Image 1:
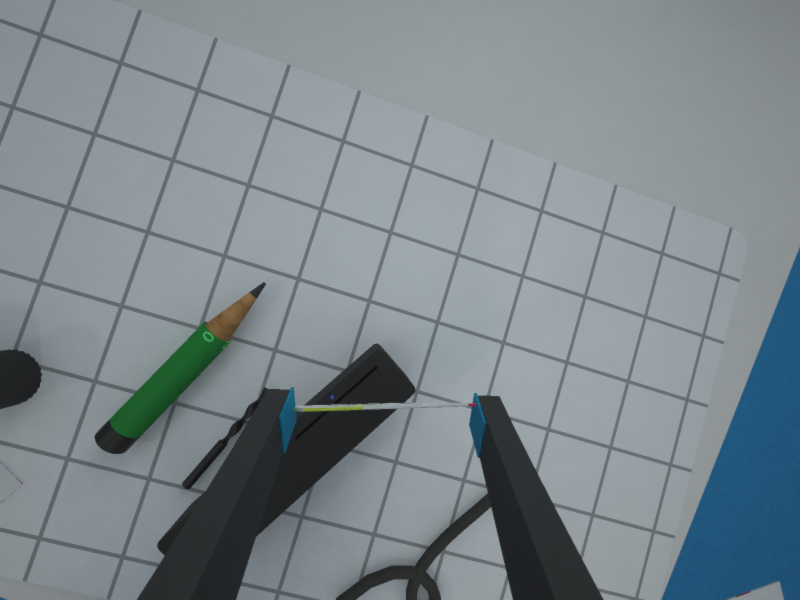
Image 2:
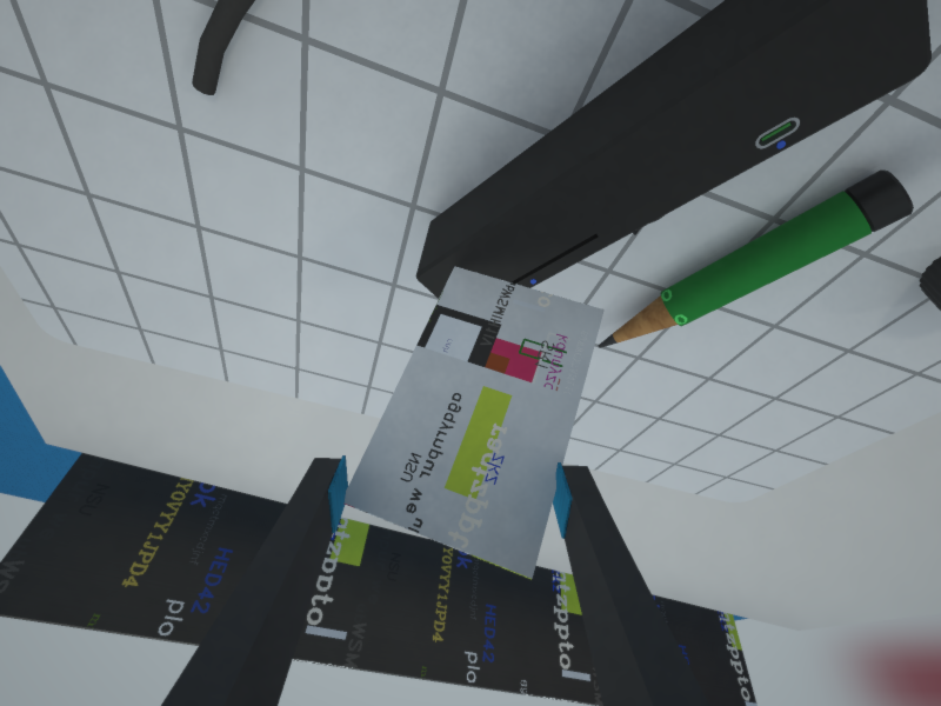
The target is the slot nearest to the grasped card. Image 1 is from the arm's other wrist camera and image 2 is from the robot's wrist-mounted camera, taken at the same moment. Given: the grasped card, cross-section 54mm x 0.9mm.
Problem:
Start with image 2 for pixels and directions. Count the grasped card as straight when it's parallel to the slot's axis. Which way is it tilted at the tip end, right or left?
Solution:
right

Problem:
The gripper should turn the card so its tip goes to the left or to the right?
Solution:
So the tip goes to the left.

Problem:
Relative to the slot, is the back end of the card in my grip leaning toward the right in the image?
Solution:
No

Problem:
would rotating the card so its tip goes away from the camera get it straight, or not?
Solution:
yes

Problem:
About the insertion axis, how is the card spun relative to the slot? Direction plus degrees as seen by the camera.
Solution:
CW 42.9°

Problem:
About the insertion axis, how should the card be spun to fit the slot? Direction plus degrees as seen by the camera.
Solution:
CCW 42.9°

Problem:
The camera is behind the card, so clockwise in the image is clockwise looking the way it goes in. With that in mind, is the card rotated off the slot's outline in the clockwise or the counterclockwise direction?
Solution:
It's rotated off in the clockwise direction.
